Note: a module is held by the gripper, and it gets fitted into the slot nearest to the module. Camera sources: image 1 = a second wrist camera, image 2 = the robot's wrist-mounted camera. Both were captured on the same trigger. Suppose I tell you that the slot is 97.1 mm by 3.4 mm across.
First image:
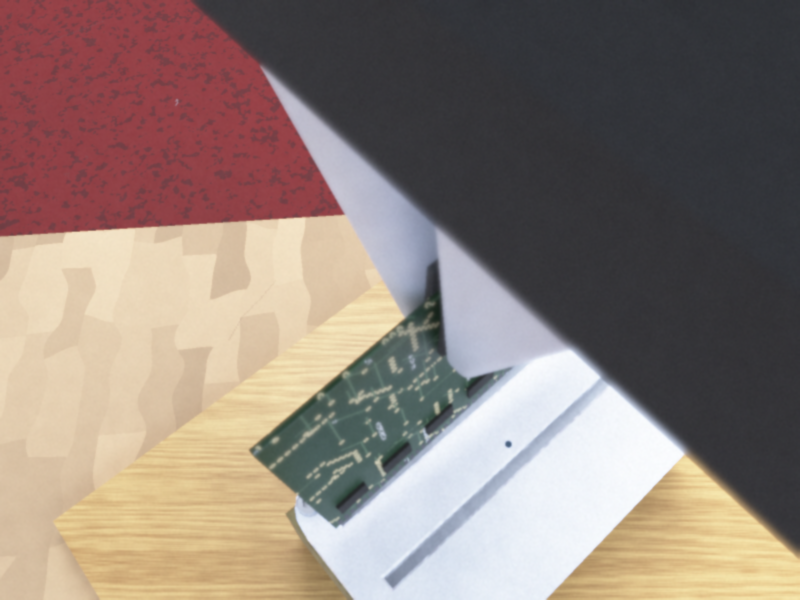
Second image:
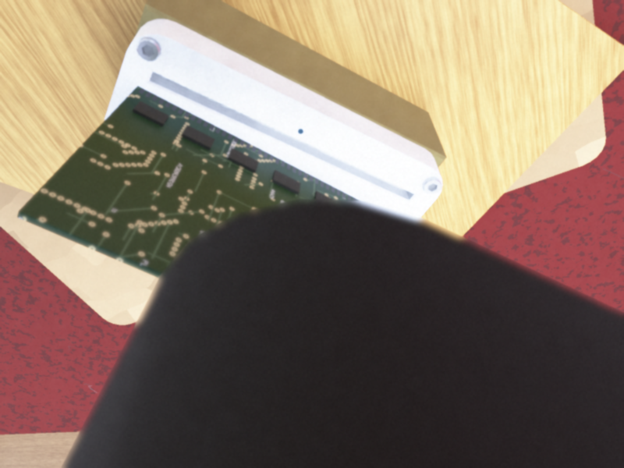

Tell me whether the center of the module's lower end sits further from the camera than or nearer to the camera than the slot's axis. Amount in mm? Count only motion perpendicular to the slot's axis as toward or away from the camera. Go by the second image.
0 mm

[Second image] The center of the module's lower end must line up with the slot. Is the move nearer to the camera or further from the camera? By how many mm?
0 mm

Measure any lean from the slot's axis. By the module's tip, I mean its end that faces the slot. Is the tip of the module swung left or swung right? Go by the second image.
It's swung right.

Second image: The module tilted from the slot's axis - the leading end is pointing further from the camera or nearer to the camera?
further

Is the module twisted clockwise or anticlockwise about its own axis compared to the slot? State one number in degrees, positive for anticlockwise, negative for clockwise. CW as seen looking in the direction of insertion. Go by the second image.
0

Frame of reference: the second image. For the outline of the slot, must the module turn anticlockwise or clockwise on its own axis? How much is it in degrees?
0°
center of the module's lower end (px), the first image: x=470, y=402
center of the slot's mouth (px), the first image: x=470, y=406
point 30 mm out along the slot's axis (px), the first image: x=483, y=361
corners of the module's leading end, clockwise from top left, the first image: x=339, y=517, x=583, y=295, x=587, y=299, x=343, y=522
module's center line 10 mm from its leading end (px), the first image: x=469, y=389
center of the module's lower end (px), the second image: x=281, y=161
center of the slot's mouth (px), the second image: x=293, y=143
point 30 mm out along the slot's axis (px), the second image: x=293, y=197
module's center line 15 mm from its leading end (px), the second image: x=276, y=185
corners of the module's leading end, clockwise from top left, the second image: x=145, y=89, x=402, y=221, x=399, y=225, x=144, y=93
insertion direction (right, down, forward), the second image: [-0.02, -0.66, 0.75]
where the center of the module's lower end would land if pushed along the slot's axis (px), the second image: x=282, y=142
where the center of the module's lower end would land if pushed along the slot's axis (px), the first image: x=466, y=417

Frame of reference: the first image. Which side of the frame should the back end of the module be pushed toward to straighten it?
Right

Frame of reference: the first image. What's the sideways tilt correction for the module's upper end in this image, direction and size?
Right, 6°

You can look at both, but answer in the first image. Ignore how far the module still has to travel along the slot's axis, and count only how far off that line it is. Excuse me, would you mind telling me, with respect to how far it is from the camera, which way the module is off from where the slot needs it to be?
Too near the camera

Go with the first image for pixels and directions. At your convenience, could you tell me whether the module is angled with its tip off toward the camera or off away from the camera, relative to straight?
Away

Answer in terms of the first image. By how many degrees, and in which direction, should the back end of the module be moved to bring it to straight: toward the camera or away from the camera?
4°, away from the camera
